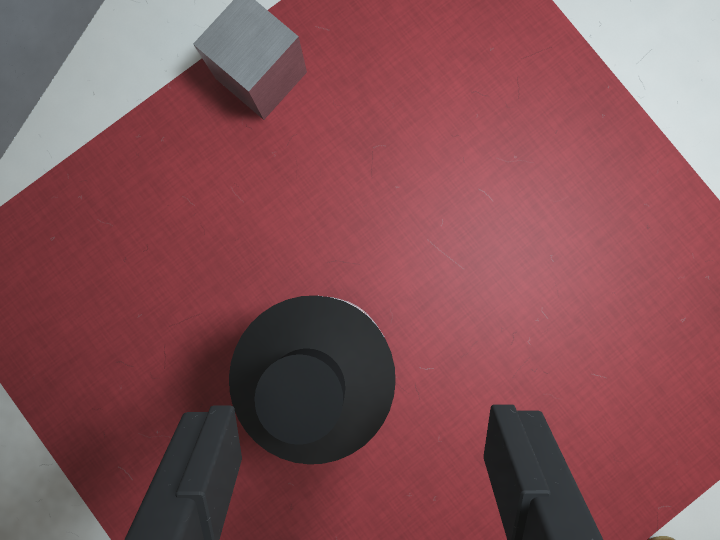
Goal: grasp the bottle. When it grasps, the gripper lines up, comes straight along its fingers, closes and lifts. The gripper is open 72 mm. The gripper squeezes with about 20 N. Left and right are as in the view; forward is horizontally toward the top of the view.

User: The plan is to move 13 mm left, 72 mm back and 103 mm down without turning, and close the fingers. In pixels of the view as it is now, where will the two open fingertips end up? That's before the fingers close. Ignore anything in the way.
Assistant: (262, 525) and (408, 525)

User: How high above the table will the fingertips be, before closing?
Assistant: 45 mm

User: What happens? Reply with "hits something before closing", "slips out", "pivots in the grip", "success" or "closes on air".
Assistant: closes on air

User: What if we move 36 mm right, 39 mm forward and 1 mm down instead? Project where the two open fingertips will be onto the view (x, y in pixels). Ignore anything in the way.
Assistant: (360, 297) and (603, 296)

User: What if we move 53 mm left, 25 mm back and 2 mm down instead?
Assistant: (56, 517) and (303, 516)

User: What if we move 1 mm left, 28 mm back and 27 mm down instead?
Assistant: (253, 493) and (463, 492)

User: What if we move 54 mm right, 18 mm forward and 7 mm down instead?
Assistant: (420, 366) and (654, 365)

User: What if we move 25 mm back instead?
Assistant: (237, 523) and (488, 522)

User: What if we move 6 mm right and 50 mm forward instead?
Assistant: (263, 260) and (505, 259)

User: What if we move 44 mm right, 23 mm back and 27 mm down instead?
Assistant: (384, 480) and (595, 479)
